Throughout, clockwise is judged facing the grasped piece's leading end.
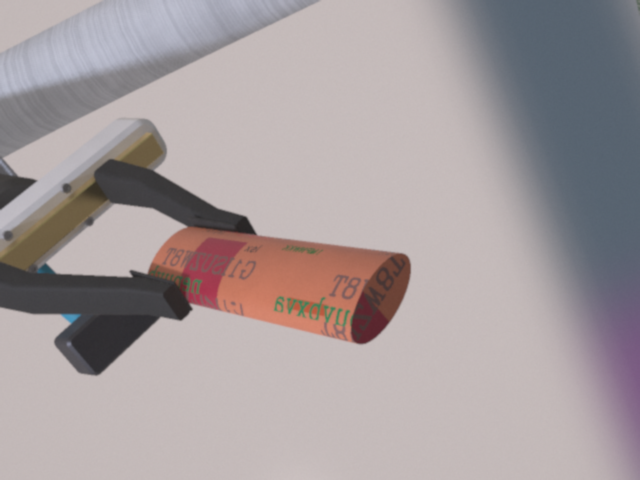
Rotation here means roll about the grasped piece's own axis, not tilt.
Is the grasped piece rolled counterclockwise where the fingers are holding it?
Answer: Yes
